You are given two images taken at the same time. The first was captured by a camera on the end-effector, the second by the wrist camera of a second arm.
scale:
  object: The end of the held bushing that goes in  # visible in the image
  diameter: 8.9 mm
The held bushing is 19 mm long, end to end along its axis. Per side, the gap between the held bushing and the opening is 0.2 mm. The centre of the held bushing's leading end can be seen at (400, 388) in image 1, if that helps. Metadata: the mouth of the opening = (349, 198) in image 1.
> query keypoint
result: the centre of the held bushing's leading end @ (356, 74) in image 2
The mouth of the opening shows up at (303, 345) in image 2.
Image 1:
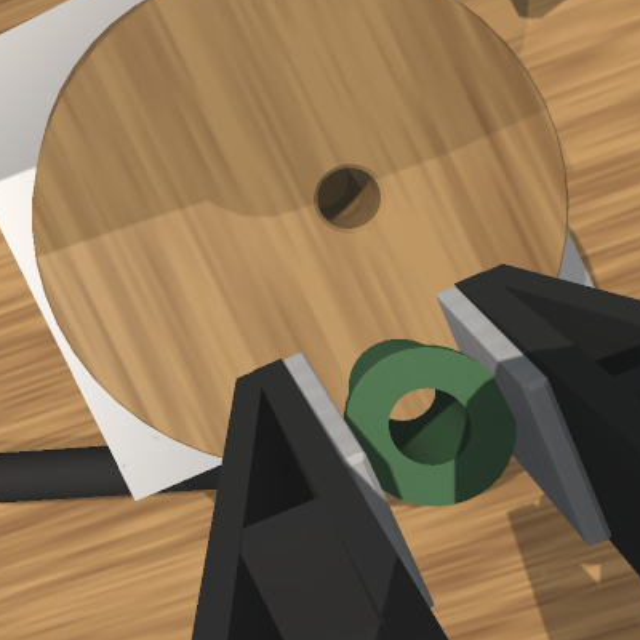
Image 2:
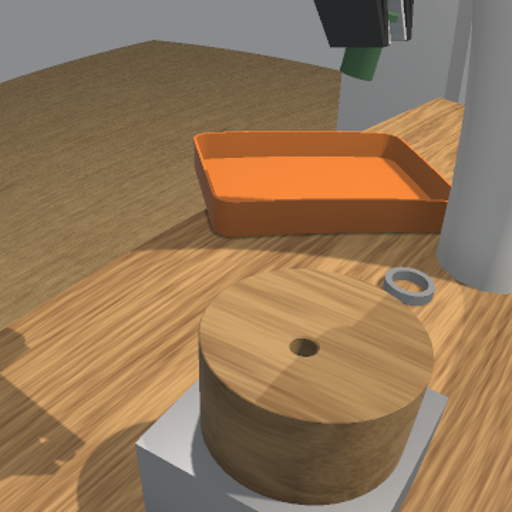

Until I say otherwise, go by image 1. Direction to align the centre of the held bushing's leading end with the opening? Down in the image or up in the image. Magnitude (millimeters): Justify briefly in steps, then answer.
Tip at (400, 388), opening at (349, 198)
Gap along the axis ≈ 85.2 mm
Pushed straight in, it lands at (261, 238)
Its miss has a component of 41.3 px down in the image
Scale that way ≈ 6.47 px/mm
Offset = 41.3 / 6.47 = 6.4 mm
So: Up, 6.4 mm
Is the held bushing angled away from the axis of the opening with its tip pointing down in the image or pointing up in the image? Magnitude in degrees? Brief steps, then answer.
Tip at (400, 388)
10 mm back along its center line: (414, 406)
If it were straight, that would be at (431, 421)
The difference has a component of 13.6 px up in the image
At about 11.83 px/mm, that's 13.6 / 11.83 = 1.1 mm
Its tail end leans asin(1.1 / 10) = 6° that way, so its tip points down in the image
So: Down, 6°
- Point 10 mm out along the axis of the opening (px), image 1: (364, 207)
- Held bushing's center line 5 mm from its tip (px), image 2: (361, 57)
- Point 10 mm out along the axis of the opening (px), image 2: (307, 321)
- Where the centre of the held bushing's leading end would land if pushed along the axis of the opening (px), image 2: (323, 323)
